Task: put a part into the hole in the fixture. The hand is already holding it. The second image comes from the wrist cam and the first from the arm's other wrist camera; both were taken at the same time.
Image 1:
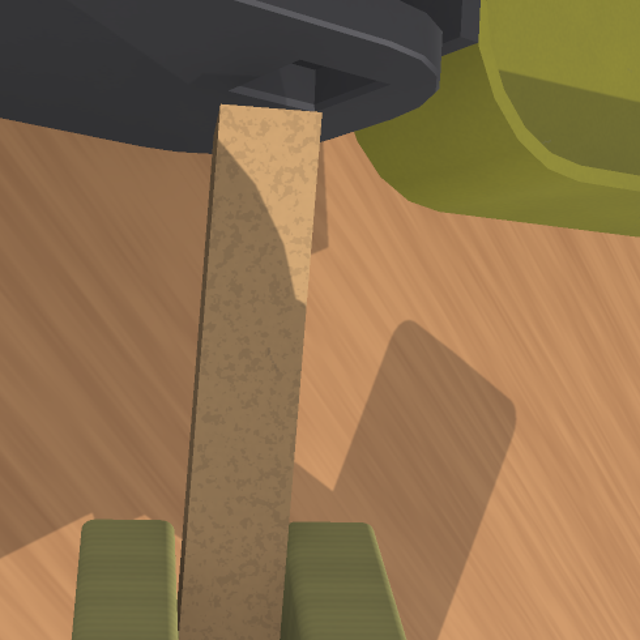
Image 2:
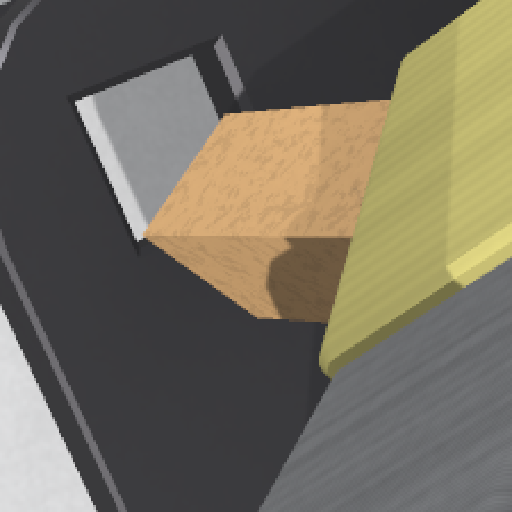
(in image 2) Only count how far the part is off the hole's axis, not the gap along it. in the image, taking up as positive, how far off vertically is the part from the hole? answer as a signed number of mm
-6 mm
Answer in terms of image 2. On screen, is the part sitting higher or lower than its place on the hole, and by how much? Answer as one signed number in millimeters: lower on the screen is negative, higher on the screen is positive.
-6 mm
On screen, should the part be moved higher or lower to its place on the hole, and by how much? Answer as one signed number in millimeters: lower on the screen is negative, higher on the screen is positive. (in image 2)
+6 mm
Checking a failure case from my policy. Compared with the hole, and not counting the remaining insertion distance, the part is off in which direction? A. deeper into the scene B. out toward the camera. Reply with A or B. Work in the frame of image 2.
A
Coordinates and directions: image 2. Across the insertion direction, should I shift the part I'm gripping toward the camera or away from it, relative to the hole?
I should shift it toward the camera.
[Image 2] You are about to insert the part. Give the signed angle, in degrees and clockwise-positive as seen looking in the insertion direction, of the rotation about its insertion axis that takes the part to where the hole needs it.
+31°
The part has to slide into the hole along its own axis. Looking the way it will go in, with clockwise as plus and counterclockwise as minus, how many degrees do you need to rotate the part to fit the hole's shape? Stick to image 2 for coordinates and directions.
+31°
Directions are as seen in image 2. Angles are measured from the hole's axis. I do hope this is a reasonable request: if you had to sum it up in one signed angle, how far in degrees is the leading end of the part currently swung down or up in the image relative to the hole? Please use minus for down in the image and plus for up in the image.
+3°
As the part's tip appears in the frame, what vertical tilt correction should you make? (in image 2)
Tip tilted down
